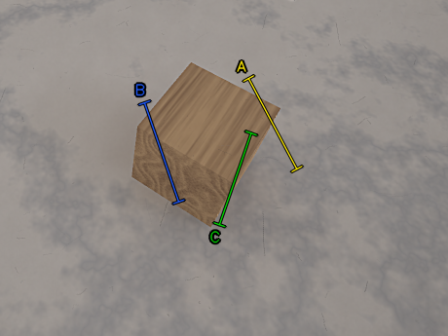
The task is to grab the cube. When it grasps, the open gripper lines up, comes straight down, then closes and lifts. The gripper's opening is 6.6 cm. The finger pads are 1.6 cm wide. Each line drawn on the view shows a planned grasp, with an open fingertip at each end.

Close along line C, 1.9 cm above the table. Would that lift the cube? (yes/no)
yes
